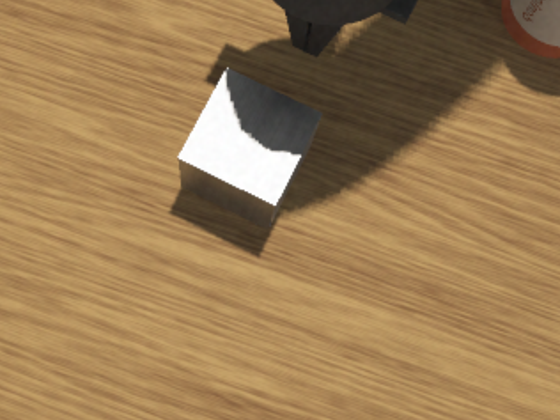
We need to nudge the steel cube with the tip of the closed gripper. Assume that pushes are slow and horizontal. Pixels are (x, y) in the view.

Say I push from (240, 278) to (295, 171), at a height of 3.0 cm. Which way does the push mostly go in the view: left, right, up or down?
up

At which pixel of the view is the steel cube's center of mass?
(248, 151)

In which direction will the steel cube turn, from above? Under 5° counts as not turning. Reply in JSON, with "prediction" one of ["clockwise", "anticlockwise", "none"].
{"prediction": "anticlockwise"}
